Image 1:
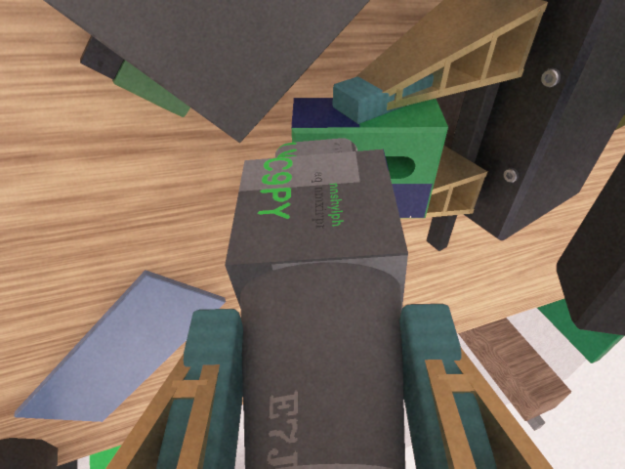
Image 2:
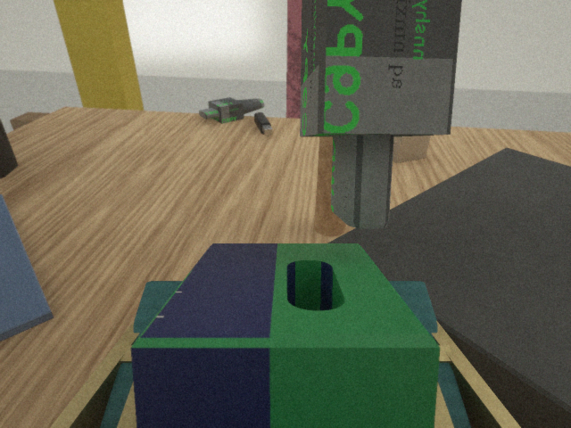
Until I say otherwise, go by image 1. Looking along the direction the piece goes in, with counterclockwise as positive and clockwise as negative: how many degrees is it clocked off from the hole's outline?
5°
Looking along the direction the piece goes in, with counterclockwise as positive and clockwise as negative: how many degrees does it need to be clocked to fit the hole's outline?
-5°
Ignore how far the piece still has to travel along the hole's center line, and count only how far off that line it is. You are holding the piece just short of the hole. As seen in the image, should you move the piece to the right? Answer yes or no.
Yes
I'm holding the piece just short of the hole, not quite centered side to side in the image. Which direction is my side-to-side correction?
Rightward.
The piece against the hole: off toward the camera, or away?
toward the camera
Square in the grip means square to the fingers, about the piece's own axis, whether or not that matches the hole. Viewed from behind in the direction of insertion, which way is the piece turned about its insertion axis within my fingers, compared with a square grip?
Anticlockwise
